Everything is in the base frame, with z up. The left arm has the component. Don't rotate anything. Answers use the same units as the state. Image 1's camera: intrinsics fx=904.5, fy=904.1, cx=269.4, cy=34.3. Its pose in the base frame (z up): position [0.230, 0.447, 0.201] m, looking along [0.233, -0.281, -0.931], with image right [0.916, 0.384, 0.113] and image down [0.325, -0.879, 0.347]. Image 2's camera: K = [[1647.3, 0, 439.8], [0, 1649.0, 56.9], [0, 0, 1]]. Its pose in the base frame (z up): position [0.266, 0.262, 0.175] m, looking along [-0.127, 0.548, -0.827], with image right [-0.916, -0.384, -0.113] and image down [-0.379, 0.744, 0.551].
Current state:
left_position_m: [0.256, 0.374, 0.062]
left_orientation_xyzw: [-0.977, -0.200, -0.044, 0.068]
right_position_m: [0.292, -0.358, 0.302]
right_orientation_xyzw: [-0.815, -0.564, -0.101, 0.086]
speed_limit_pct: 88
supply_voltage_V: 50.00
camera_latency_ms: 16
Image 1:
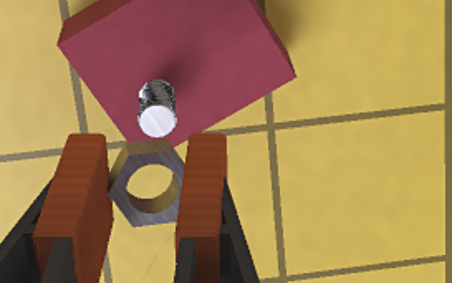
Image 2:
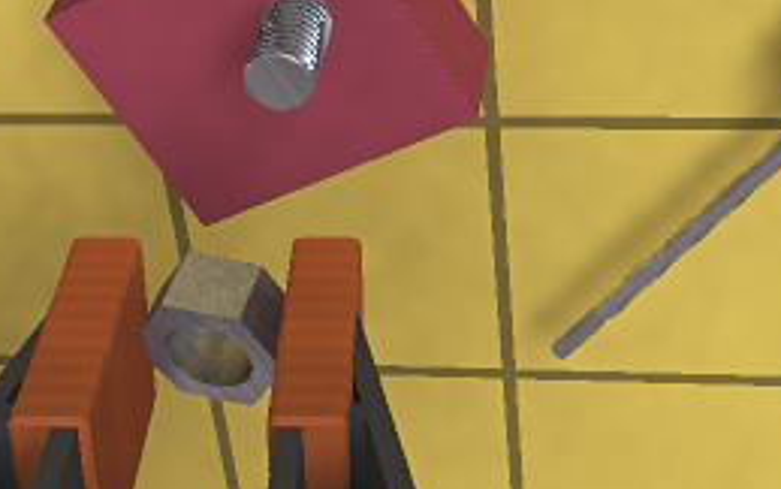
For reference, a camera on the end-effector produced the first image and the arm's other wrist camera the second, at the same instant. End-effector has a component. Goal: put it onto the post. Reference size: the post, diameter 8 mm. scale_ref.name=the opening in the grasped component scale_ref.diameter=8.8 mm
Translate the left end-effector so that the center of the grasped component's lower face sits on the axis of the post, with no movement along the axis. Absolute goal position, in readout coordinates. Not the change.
[0.259, 0.370, 0.062]
